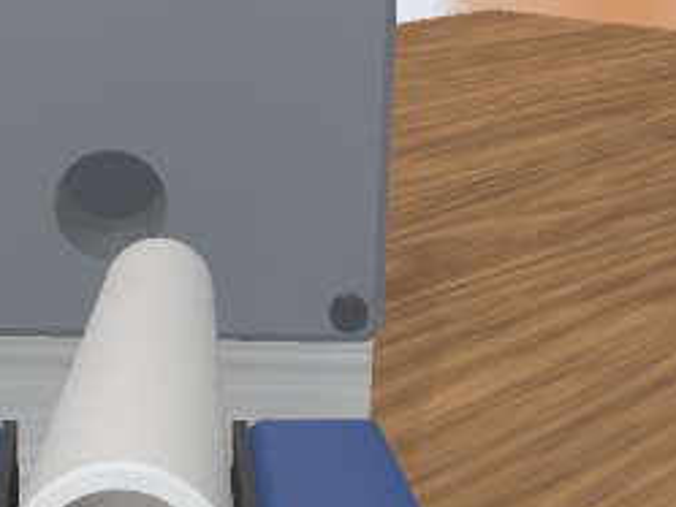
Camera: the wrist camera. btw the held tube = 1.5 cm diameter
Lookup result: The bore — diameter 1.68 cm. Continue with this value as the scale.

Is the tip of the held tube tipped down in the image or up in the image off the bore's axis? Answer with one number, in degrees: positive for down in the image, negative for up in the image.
9
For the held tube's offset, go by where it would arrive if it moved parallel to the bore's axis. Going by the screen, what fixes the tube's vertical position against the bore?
Bring it higher
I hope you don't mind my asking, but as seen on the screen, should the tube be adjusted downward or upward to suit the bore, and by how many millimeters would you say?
Upward, 7.0 mm
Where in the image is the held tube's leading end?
(158, 292)
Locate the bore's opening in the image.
(110, 205)
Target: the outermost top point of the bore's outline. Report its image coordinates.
(110, 150)
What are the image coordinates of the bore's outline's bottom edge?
(110, 260)
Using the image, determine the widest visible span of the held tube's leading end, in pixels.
109 px
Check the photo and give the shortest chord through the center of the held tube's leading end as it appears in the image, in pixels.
108 px
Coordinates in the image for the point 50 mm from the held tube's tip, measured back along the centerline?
(150, 354)
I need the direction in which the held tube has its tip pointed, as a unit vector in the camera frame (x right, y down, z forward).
[0.04, -0.02, 1.00]
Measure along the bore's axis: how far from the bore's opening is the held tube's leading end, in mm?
Hard to tell from nearly end-on: about 1 to 28 mm. A look from the side would settle it.
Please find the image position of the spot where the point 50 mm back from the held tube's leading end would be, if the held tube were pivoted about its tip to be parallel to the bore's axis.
(158, 422)
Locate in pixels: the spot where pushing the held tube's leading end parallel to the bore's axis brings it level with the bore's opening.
(158, 251)
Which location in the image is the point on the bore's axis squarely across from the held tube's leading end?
(106, 242)
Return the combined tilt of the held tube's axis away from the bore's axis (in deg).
9°
